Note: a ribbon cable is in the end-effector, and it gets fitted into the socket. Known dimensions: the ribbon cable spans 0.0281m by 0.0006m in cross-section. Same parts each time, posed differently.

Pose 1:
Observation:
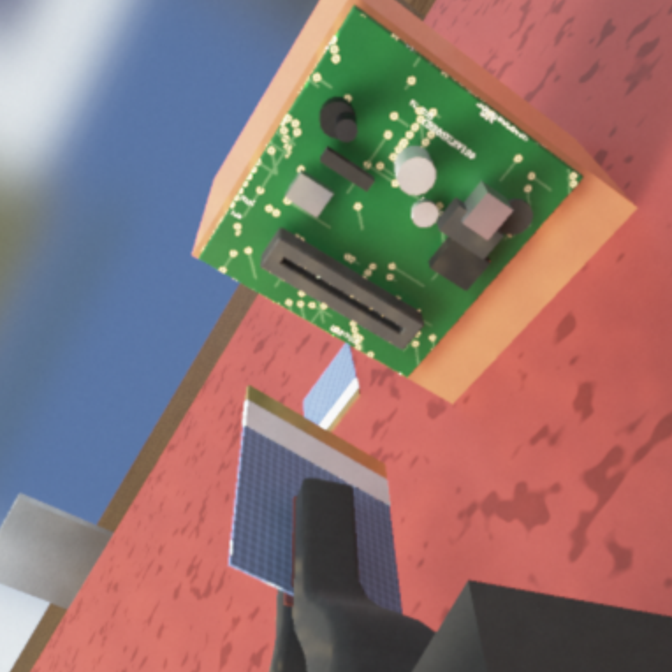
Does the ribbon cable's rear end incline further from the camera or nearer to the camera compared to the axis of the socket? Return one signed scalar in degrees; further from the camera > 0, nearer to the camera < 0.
1
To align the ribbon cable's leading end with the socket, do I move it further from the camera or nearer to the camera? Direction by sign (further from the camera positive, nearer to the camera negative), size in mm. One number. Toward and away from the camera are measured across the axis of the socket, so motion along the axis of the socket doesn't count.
-4.4
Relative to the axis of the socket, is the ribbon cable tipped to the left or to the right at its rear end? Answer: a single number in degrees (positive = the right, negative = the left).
0
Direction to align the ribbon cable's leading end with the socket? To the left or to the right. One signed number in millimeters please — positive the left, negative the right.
-5.5
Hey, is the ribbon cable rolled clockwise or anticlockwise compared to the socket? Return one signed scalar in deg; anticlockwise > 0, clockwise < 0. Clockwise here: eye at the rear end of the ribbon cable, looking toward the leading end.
-4
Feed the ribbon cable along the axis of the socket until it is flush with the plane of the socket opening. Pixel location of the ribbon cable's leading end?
(317, 317)
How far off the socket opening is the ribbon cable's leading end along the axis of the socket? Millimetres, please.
36.1 mm

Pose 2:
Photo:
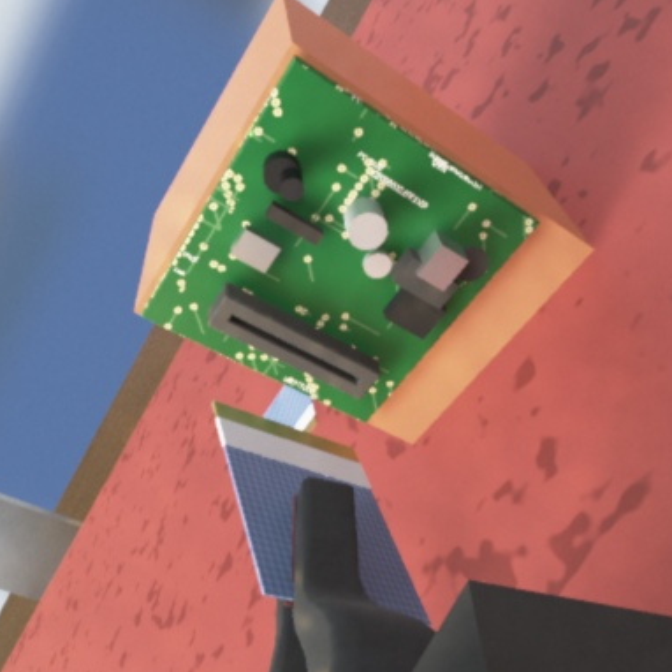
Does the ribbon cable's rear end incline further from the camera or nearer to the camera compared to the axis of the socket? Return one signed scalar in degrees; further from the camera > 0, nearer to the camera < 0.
3
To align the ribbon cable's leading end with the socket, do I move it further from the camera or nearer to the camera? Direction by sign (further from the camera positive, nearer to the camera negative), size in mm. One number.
2.1
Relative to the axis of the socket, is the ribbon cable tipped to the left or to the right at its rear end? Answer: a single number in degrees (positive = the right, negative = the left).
11
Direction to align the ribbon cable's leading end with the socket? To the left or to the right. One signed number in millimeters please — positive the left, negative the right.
-3.0
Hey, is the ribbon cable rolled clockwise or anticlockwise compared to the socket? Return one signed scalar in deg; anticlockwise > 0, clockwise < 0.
-1
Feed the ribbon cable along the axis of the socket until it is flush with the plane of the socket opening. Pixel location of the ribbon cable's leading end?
(280, 343)
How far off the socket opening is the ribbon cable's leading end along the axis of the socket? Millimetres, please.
24.6 mm
